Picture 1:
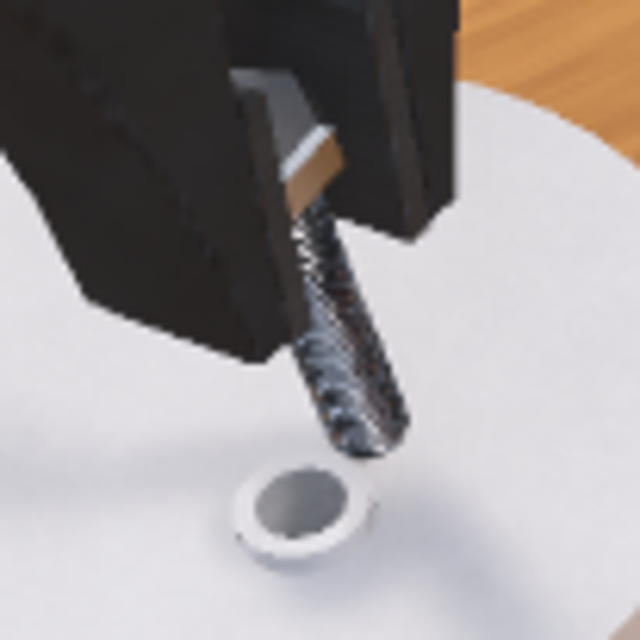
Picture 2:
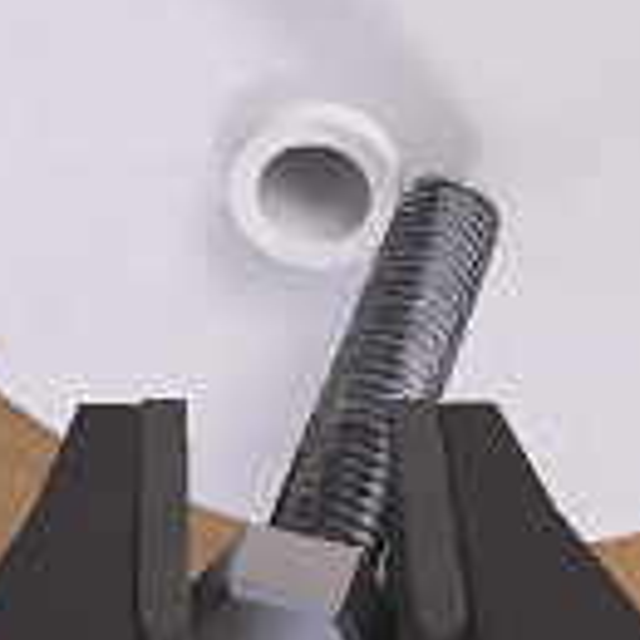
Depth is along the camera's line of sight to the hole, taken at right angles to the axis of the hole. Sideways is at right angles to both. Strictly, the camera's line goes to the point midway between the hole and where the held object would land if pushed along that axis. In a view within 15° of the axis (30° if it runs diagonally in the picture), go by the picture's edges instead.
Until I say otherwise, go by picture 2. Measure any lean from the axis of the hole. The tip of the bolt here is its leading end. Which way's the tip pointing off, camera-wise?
Toward the camera.

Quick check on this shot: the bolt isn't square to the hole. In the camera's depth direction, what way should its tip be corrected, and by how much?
Away from the camera, 6°

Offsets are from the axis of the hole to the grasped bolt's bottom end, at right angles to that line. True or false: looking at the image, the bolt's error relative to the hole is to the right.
True

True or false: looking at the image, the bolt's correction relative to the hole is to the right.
False

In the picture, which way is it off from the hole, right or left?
right

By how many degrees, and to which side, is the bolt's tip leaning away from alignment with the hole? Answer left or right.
9 degrees, right

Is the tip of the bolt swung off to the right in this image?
Yes.

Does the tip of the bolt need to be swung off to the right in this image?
No.
